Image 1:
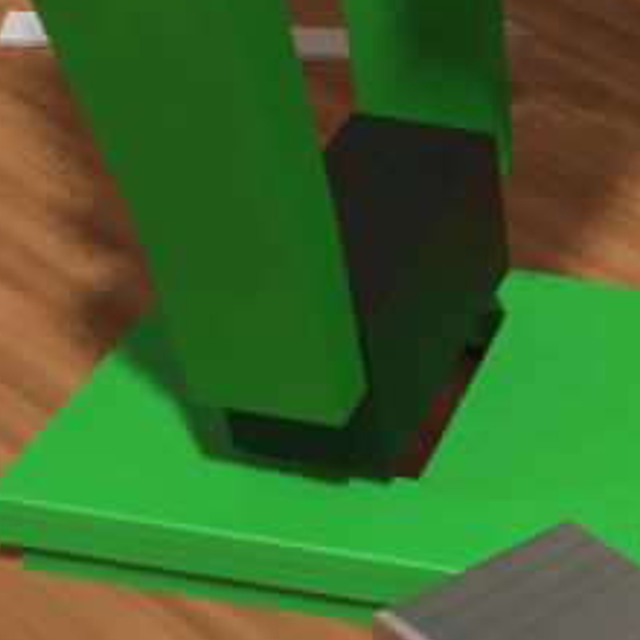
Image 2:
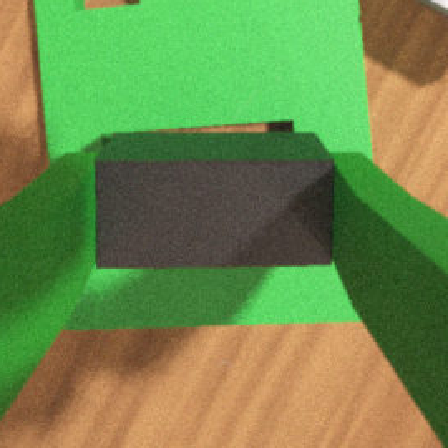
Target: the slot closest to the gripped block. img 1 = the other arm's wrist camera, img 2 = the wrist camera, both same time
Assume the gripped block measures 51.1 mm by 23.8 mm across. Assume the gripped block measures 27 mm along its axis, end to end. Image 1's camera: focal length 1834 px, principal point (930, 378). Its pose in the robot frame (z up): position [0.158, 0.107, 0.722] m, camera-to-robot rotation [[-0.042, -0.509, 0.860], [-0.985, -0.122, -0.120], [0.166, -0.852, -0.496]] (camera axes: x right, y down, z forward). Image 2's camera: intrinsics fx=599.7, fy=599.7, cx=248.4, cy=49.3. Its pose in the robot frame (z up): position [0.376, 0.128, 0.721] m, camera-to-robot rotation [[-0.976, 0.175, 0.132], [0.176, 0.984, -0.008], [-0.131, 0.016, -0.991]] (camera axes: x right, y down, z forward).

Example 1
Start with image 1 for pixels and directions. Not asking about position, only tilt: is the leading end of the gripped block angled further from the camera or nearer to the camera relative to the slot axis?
further
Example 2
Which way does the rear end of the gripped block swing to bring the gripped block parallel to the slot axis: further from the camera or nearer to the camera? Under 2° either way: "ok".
further
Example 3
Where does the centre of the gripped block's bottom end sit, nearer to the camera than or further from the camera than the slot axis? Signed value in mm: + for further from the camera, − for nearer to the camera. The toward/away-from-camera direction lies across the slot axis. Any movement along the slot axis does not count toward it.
-6.1
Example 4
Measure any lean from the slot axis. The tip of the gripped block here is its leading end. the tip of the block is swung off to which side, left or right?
right
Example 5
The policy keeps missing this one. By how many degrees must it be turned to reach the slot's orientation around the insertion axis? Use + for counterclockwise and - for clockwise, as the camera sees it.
6°
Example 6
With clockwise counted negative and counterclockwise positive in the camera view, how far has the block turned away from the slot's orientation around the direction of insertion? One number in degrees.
-6°
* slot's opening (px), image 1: (385, 376)
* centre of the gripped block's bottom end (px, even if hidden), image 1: (381, 354)
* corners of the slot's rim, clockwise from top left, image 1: (356, 286), (508, 312), (420, 480), (241, 451)
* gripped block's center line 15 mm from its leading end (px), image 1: (368, 278)
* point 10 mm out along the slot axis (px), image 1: (386, 322)
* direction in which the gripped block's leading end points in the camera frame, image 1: [-0.06, 0.76, 0.64]
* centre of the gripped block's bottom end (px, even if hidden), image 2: (215, 176)
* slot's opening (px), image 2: (199, 175)
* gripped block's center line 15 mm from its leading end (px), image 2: (215, 196)
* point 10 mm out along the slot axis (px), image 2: (191, 183)
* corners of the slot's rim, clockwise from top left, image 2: (101, 133), (293, 119), (302, 218), (110, 228)
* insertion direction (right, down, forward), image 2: [0.13, -0.02, 0.99]
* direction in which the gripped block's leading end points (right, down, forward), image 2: [-0.05, -0.10, 0.99]
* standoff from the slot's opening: 7.6 mm
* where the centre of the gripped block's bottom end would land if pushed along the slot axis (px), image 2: (220, 170)
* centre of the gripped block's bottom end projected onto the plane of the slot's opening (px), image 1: (380, 395)
